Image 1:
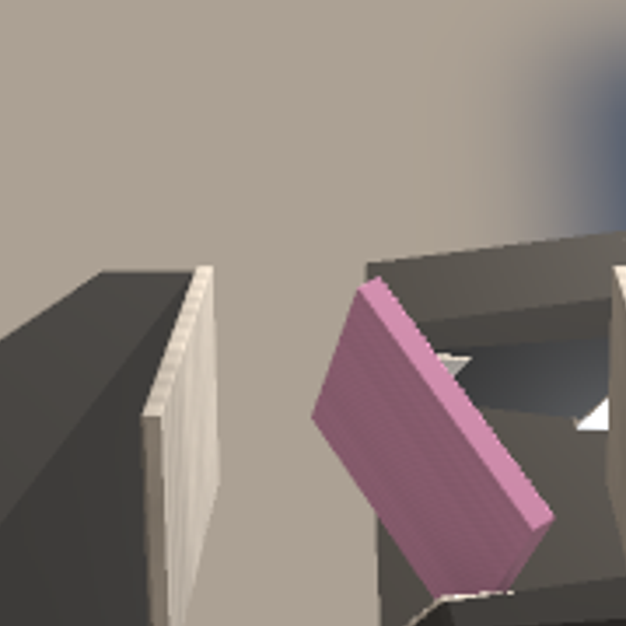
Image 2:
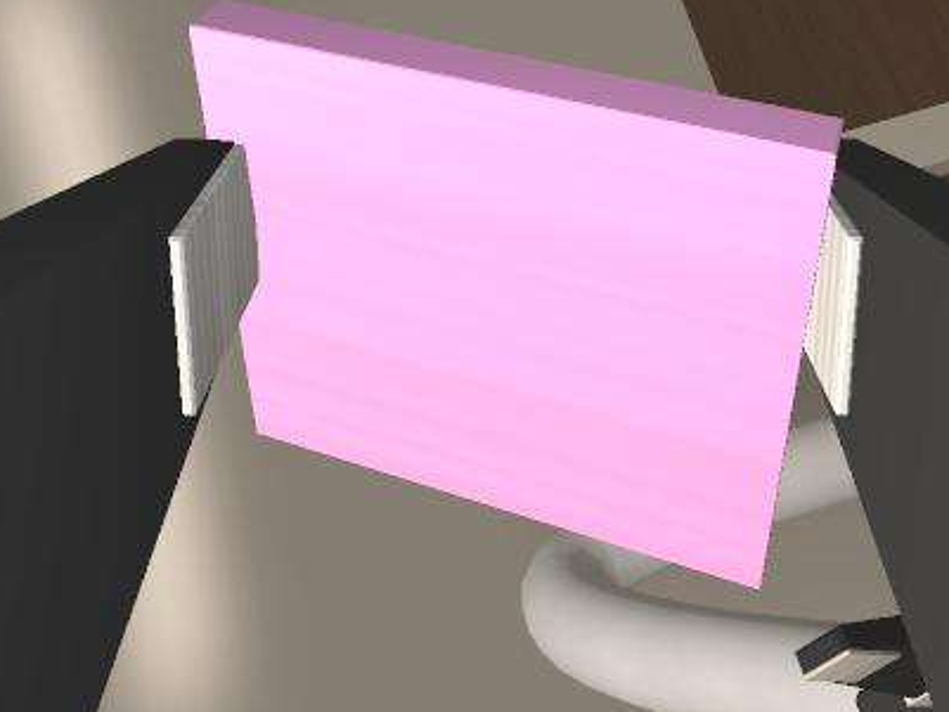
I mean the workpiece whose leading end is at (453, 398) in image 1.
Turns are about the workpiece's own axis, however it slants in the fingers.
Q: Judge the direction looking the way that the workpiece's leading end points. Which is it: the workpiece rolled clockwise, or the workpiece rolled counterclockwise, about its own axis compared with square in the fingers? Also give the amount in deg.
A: Clockwise, 20°
